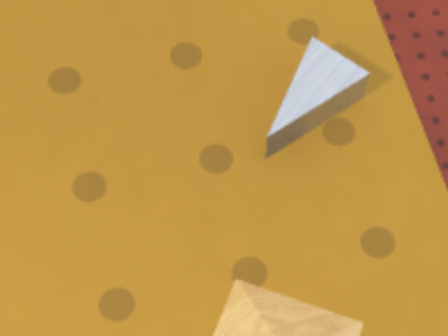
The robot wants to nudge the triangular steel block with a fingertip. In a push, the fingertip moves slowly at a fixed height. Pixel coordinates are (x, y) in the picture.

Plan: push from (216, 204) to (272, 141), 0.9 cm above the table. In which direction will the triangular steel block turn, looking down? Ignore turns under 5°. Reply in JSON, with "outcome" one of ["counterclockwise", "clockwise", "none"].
{"outcome": "none"}
